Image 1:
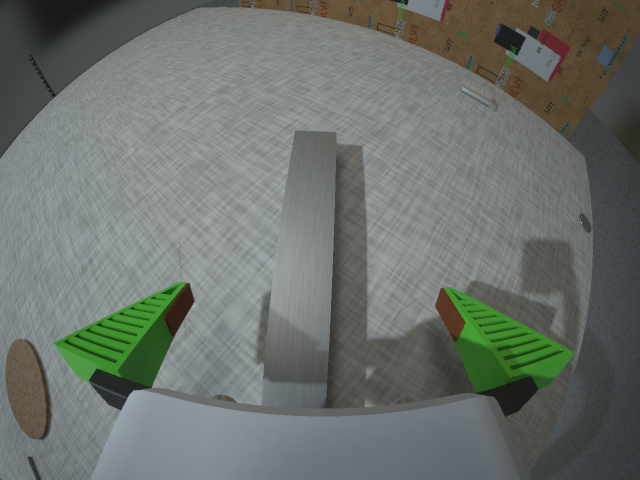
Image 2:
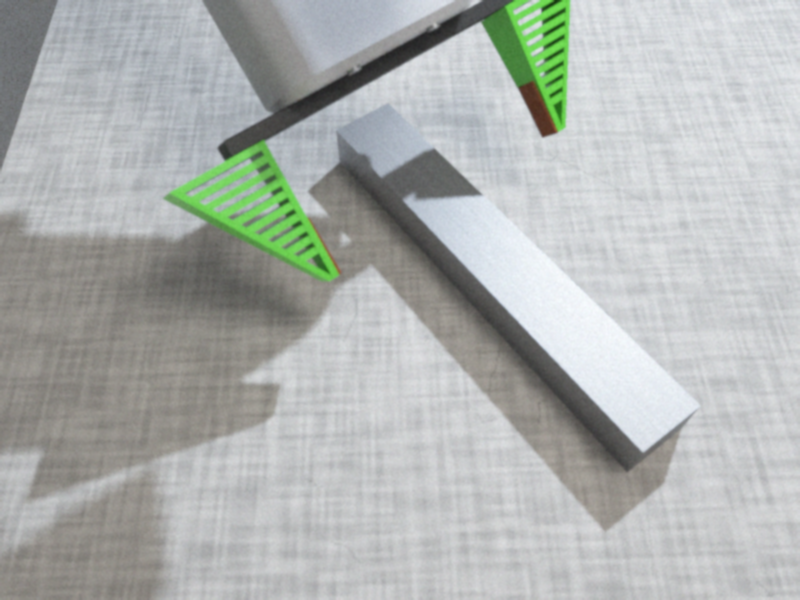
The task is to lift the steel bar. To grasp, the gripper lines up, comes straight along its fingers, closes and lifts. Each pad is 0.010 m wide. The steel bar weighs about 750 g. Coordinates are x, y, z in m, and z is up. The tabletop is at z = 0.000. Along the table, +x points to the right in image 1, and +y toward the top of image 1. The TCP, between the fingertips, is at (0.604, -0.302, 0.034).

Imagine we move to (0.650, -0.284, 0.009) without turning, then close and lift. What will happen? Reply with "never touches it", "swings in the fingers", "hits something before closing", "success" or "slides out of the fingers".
hits something before closing

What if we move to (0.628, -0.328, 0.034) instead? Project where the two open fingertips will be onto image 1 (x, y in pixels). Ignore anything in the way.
(242, 361) and (488, 349)

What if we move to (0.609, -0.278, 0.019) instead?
(221, 253) and (427, 257)

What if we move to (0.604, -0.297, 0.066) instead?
(154, 253) and (476, 259)

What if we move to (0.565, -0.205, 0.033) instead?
(177, 138) and (339, 131)
